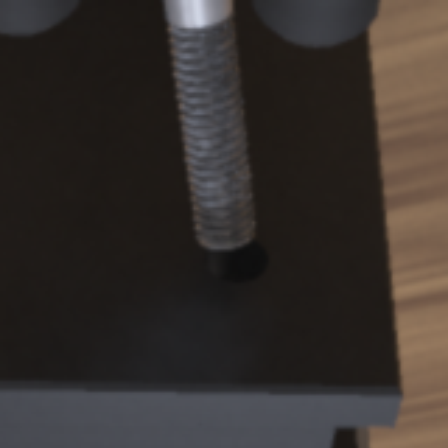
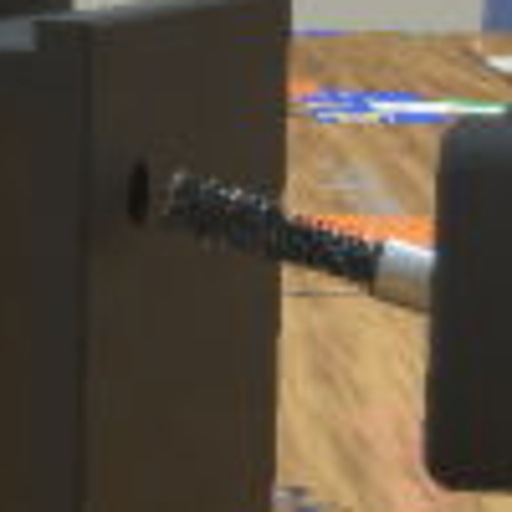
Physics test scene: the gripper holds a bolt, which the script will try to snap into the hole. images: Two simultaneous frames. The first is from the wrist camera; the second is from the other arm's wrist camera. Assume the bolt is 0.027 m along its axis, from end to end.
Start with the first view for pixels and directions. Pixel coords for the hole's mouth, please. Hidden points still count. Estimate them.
(237,258)
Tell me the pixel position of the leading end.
(226,235)
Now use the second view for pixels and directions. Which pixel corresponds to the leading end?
(168,199)
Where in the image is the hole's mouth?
(138,194)
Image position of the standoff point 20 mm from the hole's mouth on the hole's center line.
(461,209)
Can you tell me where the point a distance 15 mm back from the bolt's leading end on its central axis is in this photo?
(401,274)
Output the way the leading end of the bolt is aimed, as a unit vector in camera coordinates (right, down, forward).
[-0.94, -0.32, 0.11]
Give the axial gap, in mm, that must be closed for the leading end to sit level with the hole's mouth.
1.7 mm
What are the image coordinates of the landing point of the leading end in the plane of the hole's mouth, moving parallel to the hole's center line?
(142,198)
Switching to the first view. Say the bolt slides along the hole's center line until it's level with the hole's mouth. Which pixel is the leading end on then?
(224,254)
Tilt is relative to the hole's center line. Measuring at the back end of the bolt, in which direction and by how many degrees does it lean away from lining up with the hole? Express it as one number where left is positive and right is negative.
+11°
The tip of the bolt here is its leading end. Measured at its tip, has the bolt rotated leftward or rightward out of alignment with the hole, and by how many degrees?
Rightward, 11°
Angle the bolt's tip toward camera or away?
away
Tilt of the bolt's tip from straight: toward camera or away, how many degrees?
Toward, 16°
